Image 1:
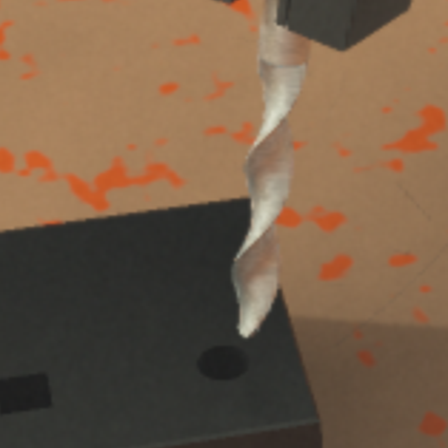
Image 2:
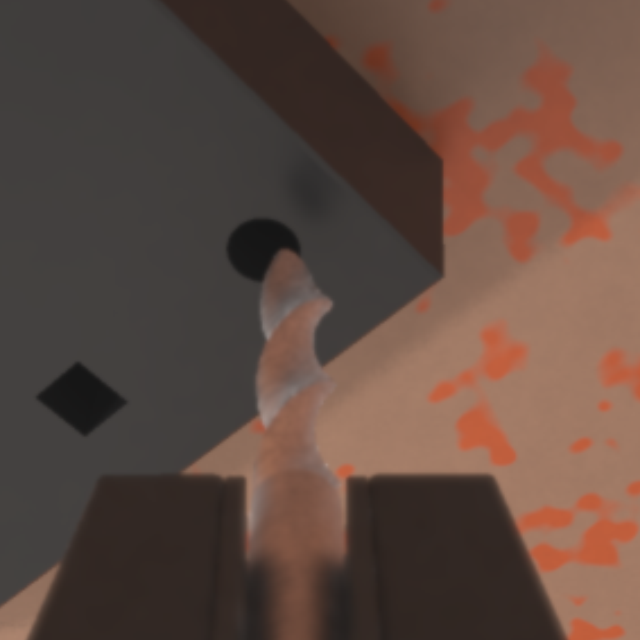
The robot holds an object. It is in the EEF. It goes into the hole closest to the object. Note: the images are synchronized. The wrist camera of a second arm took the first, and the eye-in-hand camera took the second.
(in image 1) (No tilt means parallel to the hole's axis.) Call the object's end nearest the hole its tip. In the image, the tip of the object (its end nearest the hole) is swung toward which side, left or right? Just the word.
left
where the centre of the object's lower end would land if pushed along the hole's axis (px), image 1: (252, 364)
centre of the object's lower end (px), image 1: (249, 323)
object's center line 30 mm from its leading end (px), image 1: (281, 70)
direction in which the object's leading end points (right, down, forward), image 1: [-0.17, 0.79, 0.59]
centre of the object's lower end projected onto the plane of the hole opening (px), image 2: (301, 236)
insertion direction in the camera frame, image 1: [-0.03, 0.72, 0.69]
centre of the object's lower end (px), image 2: (296, 279)
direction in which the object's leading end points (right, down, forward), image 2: [0.02, -0.53, 0.85]
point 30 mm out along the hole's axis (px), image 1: (205, 133)

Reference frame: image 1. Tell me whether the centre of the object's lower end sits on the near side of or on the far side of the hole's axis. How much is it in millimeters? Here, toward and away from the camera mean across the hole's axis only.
near side, 1 mm

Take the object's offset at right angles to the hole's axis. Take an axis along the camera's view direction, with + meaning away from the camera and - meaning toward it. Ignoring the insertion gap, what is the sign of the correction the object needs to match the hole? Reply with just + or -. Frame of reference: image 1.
+
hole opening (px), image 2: (263, 250)
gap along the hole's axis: 6 mm
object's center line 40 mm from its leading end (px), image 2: (296, 592)
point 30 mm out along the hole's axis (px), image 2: (224, 514)

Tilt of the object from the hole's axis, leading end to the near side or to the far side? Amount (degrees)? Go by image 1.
near side, 6°
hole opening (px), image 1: (223, 362)

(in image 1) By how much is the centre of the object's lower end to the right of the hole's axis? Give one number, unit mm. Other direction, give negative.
3

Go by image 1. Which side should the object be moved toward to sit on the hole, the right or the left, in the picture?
left
